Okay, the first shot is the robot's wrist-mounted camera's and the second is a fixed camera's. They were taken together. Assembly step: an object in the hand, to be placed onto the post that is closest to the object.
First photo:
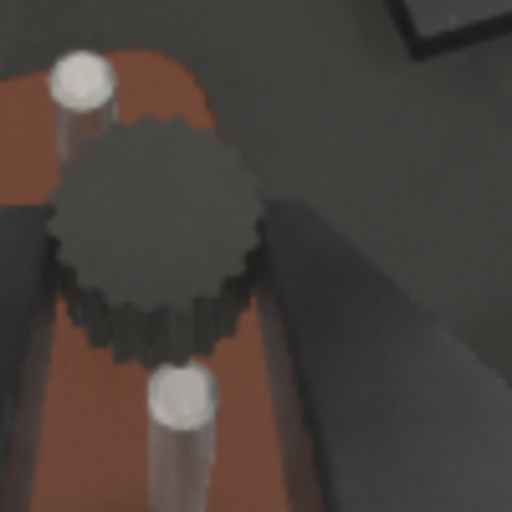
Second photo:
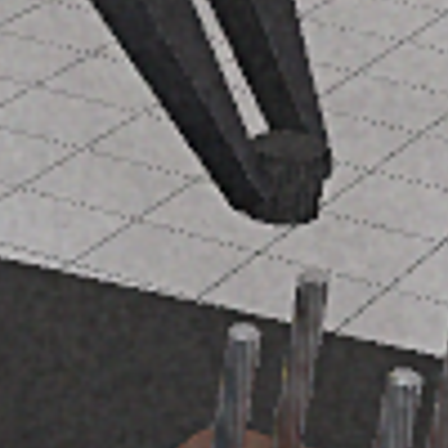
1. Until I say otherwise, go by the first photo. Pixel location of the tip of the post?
[183, 391]

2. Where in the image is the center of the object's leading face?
[156, 278]

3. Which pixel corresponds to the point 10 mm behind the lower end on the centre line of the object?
[155, 234]

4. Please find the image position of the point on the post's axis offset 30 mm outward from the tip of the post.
[186, 292]

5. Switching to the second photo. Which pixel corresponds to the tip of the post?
[245, 328]

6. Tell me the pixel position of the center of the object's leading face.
[278, 211]

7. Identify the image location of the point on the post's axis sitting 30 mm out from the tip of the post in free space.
[264, 200]

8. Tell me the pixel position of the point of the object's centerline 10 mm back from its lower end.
[286, 167]

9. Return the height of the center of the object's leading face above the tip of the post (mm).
27.6 mm

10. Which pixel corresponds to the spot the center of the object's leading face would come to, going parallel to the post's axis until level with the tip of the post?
[260, 329]

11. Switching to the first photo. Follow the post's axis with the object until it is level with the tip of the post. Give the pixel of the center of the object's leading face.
[158, 370]

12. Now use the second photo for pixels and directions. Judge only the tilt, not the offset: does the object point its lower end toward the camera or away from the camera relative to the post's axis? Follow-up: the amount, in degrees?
away, 0.1°

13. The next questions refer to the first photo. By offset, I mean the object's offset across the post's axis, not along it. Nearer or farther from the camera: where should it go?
nearer

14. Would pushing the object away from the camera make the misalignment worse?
Yes
